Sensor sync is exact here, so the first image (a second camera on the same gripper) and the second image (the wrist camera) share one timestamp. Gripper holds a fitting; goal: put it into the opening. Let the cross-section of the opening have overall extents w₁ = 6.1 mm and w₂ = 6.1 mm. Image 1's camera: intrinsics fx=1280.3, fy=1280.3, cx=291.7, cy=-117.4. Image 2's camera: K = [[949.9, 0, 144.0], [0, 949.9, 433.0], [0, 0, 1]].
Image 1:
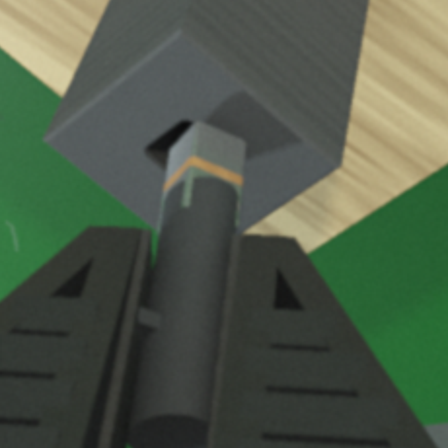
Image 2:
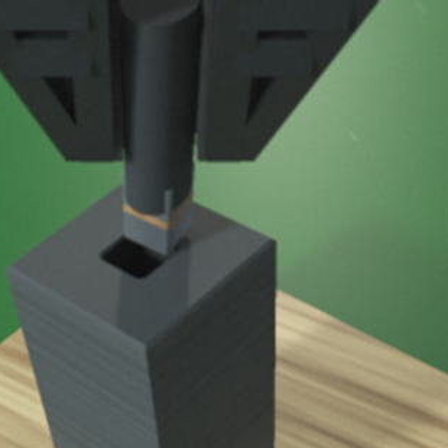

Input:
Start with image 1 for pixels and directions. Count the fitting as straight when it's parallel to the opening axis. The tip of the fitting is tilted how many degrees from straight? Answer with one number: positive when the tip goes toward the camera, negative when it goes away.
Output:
+9°
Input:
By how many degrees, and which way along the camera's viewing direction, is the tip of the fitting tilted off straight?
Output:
9° toward the camera
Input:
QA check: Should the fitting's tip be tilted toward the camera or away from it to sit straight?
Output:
The tip should be tilted 9° away from the camera.
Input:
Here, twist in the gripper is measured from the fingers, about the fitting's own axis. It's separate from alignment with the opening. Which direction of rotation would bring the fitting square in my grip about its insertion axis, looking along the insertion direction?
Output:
Counterclockwise
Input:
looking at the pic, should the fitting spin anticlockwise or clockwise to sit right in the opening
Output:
clockwise
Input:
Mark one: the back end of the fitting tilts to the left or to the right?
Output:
right
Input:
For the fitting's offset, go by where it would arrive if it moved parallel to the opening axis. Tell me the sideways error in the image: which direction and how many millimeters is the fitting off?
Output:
Right, 1.4 mm
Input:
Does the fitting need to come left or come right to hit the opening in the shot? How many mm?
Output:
Left, 1.4 mm
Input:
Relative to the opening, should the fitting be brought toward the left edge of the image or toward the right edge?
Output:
It should be brought toward the left edge.
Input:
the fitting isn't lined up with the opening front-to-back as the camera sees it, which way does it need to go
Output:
back, away from the camera
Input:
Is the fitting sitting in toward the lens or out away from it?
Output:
in
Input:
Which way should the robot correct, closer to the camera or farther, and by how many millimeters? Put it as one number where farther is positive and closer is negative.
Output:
+2.7 mm
